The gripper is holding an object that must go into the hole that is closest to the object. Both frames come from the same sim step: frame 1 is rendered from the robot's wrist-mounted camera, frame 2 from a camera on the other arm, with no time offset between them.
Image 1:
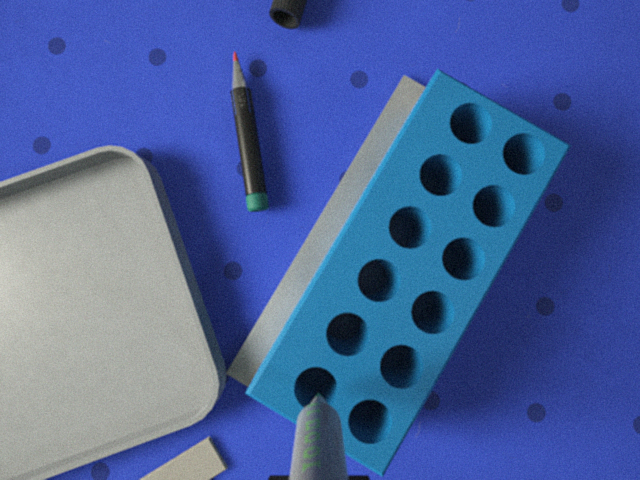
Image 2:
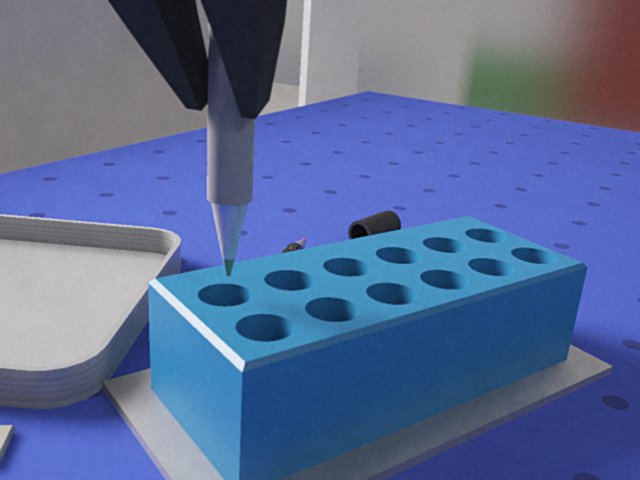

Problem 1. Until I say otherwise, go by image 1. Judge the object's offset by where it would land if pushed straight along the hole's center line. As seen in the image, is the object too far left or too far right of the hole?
Too far right
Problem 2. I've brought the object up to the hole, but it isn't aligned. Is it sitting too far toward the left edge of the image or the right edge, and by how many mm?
The right edge, 1.3 mm
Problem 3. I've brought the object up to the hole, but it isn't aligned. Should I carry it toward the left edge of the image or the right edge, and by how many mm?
The left edge, 1.3 mm
